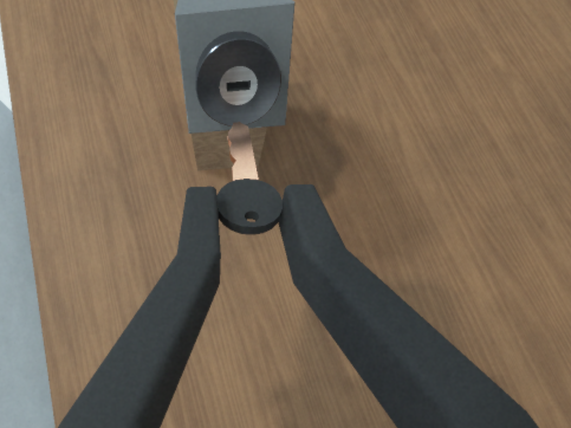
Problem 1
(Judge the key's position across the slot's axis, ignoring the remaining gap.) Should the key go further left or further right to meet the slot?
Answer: right

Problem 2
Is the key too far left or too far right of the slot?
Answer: left

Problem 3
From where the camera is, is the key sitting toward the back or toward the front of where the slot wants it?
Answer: back

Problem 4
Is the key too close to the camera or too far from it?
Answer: Too far

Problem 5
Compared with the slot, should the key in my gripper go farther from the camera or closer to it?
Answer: It should go closer to the camera.

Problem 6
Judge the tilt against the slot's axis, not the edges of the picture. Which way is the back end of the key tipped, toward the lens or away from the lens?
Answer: Away from the lens

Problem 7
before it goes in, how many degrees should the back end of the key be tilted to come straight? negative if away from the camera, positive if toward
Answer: +10°

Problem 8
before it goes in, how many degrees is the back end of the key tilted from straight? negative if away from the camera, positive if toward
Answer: -10°
